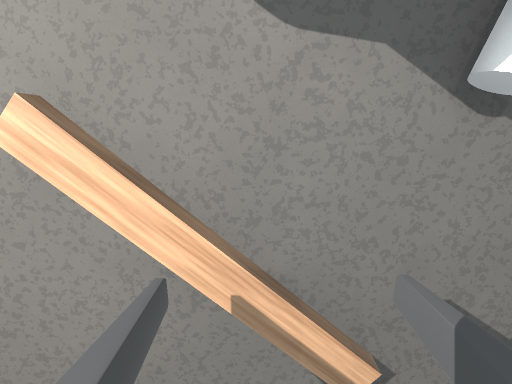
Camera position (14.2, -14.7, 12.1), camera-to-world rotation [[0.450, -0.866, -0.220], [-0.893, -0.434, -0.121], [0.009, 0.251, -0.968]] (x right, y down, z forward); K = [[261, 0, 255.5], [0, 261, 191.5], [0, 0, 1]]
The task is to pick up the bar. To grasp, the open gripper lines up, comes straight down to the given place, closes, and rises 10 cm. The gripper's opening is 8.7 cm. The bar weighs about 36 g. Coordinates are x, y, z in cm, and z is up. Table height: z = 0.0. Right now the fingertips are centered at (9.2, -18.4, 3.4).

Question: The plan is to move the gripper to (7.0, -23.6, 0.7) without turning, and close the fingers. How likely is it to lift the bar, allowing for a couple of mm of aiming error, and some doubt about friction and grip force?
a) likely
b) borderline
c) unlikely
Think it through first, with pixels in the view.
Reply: Open fingertips: (259, 330) and (425, 328)
Their height above the table: 0.7 cm
Way in: a finger hits the bar at (259, 329).
Answer: c
